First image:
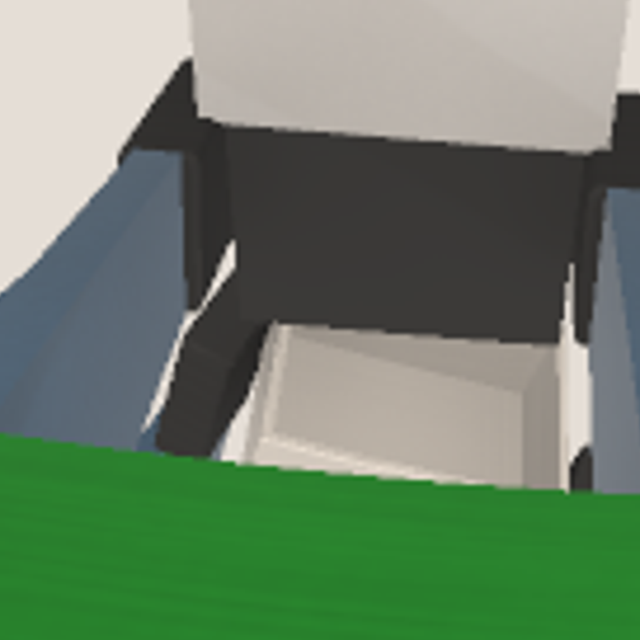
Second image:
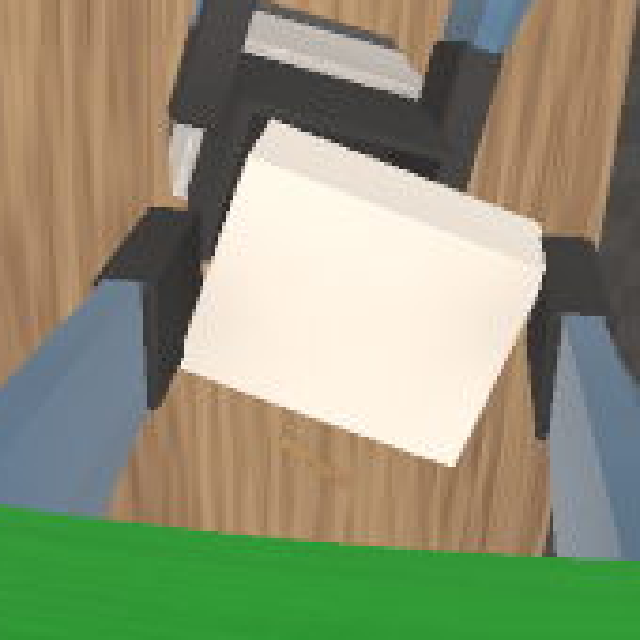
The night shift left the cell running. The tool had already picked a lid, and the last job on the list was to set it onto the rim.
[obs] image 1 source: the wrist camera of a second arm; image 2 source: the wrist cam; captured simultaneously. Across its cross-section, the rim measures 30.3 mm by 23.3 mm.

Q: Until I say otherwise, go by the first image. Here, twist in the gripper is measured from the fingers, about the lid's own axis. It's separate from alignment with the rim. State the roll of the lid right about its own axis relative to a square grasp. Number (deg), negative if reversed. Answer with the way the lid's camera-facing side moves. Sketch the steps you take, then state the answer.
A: Across its leading end, its midline runs from (277, 341) to (568, 413)
Square in the fingers, that would run from (290, 308) to (562, 448)
So it's rolled about 18° right
=> +18

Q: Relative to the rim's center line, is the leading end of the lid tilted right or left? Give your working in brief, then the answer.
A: Leading end at (425, 379)
10 mm back along its center line: (399, 431)
If it were straight, that would be at (423, 437)
The difference has a component of 24.2 px left
At about 8.77 px/mm, that's 24.2 / 8.77 = 2.8 mm
Its rear end leans asin(2.8 / 10) = 16° that way, so its leading end points right
=> right

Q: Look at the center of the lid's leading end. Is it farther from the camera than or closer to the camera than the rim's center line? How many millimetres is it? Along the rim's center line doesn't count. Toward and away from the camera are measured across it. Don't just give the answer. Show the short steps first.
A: The first image: leading end at (425, 379), rim at (410, 250)
The second image: leading end at (367, 268), rim at (326, 206)
Let g be the gap along the axis, d the offset away from the first image's camera, and s the offset to the right in the first image
s ≈ 1.9 mm
In the first image it looks 14.1 mm out along the axis: 0.73 g - 0.68 d + 0.01 s = 14.1
In the second image it looks 8.6 mm out along the axis: 0.42 g + 0.68 d + 0.6 s = 8.6
Solving: g = 18.7 mm, d = -0.6 mm
=> closer, 0.6 mm

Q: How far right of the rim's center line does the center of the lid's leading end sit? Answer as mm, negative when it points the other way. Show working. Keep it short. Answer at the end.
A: Leading end at (425, 379), rim at (410, 250)
Gap along the axis ≈ 18.6 mm
Pushed straight on, it lands at (430, 255)
Its miss has a component of 19.3 px right
Scale that way ≈ 9.99 px/mm
Offset = 19.3 / 9.99 = 1.9 mm
=> +1.9

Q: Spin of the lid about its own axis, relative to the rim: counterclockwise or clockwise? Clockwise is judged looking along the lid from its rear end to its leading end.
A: clockwise
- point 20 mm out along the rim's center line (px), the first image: (408, 383)
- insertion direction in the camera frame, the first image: [0.08, -0.80, -0.59]
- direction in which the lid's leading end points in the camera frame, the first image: [0.36, -0.73, -0.58]
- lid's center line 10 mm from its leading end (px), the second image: (359, 303)
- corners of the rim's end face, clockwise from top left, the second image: (243, 98), (458, 155), (401, 304), (194, 259)
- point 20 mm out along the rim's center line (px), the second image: (352, 273)
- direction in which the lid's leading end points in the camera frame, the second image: [0.00, -0.37, 0.93]
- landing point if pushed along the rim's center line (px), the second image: (341, 206)

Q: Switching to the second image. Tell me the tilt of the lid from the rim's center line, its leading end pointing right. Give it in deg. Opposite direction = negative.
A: +13

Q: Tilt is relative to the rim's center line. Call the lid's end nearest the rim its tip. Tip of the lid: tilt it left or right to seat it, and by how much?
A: Left by 13°

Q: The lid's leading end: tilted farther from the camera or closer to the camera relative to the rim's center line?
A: farther
